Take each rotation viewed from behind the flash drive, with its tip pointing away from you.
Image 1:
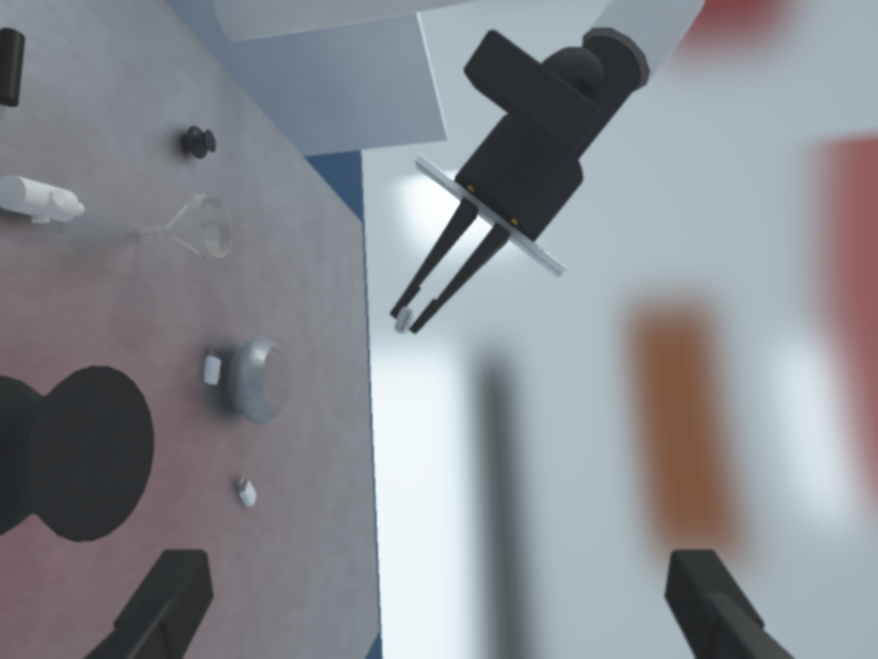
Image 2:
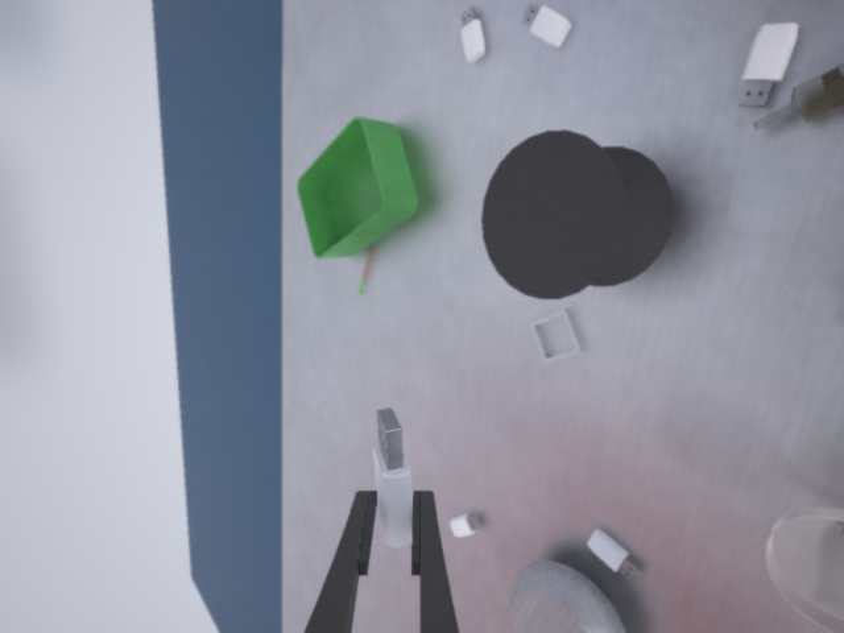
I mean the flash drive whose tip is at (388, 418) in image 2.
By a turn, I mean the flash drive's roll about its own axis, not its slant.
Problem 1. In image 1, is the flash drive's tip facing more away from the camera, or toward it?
Toward
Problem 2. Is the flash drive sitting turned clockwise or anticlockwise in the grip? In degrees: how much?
16 deg clockwise
